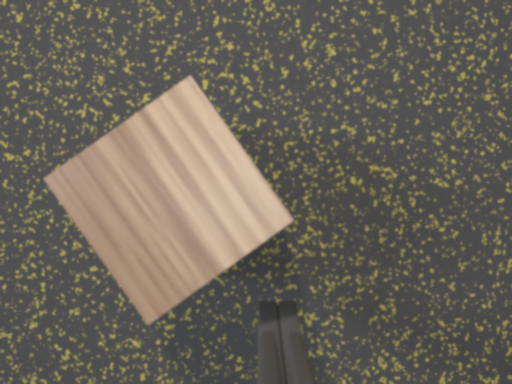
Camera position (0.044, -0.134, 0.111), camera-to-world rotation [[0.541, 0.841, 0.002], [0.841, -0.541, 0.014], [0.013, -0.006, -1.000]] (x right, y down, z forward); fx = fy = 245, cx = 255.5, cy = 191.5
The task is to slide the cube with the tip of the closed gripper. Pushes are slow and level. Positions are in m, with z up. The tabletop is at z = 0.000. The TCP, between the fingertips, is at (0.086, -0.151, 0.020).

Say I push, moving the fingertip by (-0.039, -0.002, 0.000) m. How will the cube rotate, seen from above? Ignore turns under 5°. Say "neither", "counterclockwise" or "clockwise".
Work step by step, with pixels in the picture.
The push goes from (276, 312) to (214, 227).
In the picture, it goes mostly up.
The center of mass is at (191, 197).
The push's line passes through the center of mass.
Pushing up, through the center of mass, slides it with almost no turn.
Answer: neither

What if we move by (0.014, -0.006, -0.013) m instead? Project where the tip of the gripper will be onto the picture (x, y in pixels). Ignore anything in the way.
(280, 333)

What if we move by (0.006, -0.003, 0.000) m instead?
(278, 330)

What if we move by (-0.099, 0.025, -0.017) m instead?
(198, 75)

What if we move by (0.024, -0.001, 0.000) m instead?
(308, 368)

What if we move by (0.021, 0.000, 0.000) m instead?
(306, 359)

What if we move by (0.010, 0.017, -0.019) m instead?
(315, 290)
